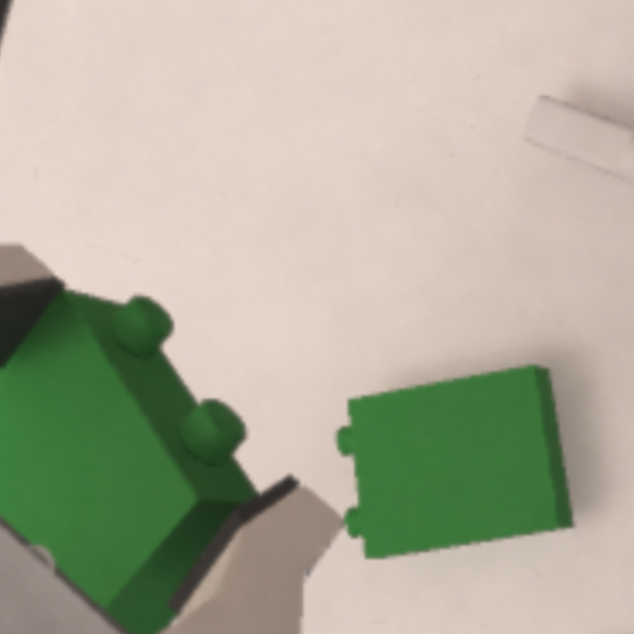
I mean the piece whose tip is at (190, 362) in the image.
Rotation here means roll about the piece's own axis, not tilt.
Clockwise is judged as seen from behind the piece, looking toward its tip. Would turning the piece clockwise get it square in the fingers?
yes
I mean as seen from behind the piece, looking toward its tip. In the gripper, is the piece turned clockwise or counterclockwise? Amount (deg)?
24.0° counterclockwise
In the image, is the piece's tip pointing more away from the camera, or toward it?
toward
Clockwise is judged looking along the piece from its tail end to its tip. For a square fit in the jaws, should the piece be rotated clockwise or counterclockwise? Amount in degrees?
24.0° clockwise
